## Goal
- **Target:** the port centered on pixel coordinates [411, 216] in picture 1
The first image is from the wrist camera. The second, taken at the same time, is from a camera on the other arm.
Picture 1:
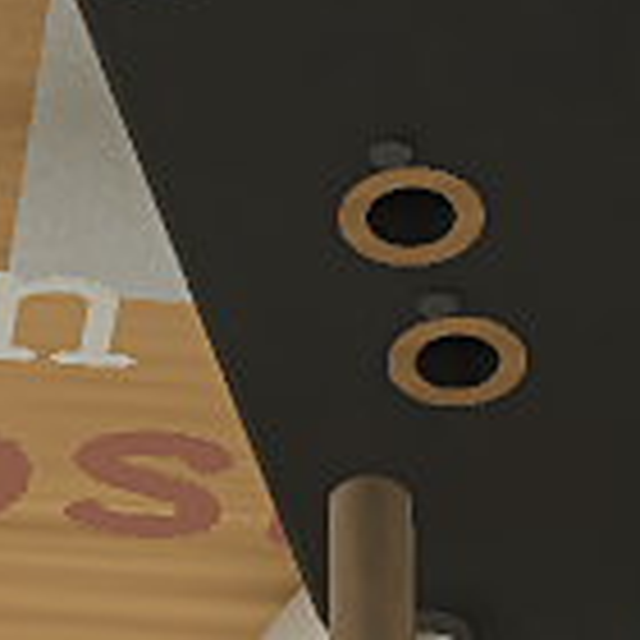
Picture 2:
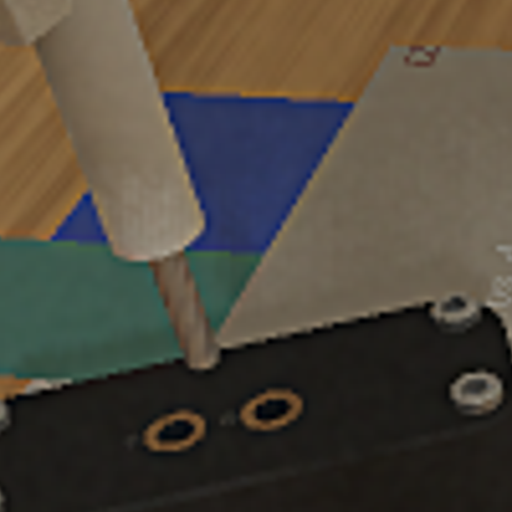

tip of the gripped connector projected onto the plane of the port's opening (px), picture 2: (228, 438)
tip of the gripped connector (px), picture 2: (204, 363)
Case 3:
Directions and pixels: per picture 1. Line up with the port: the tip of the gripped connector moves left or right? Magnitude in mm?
right, 2.6 mm
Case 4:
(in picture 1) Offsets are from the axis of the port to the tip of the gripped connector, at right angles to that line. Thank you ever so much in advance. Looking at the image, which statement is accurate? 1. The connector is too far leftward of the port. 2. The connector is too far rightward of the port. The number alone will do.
1
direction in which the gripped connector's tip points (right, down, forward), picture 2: [0.17, 0.77, 0.61]
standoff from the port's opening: 11.1 mm
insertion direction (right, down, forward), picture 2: [0.13, 0.79, 0.60]
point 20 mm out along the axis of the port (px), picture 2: (129, 294)
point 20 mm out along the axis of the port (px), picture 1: (428, 568)
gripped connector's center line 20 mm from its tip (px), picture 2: (152, 218)
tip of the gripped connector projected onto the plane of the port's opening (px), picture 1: (364, 307)
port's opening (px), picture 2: (175, 432)
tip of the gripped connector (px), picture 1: (370, 492)
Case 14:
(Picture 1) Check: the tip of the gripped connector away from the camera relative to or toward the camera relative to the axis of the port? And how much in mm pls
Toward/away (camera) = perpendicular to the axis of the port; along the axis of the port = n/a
away, 6.8 mm
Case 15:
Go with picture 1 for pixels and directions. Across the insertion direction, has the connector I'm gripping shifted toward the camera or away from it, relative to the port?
It has shifted away from the camera.
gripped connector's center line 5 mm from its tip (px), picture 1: (371, 582)
